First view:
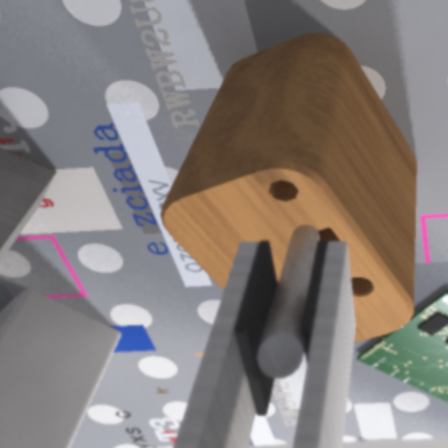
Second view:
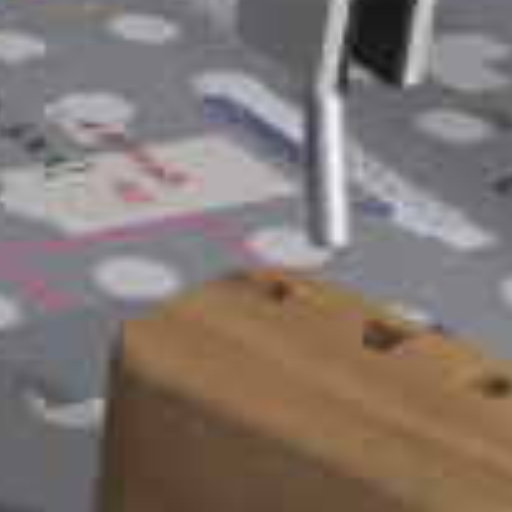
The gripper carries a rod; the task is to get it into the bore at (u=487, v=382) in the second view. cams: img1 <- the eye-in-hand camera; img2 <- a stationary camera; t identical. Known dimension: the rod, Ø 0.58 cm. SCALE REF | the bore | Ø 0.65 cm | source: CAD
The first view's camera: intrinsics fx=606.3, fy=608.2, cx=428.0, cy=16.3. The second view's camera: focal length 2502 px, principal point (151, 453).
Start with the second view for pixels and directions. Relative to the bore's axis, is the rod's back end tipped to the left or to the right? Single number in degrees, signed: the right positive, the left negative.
-13
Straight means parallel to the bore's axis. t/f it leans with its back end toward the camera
false
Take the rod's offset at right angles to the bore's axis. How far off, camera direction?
15.5 mm too far from the camera.
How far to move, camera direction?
15.5 mm toward the camera.
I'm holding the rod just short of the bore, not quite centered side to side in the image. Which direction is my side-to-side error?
Leftward.
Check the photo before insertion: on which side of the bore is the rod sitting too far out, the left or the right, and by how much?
The left, 23.5 mm
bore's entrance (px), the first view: (359, 286)
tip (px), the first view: (305, 238)
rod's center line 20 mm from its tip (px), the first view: (297, 277)
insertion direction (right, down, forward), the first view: [0.00, -0.51, 0.86]
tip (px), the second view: (330, 245)
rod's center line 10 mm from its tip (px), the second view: (327, 171)
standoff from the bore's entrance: 8.2 mm
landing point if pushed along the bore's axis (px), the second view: (321, 299)
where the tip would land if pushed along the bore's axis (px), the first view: (311, 207)
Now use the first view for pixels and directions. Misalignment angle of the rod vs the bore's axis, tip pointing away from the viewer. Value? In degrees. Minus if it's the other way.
33
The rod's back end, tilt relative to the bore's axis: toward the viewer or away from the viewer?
toward
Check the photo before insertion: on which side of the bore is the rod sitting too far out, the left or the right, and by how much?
The left, 13.2 mm
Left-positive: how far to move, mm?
-13.2 mm
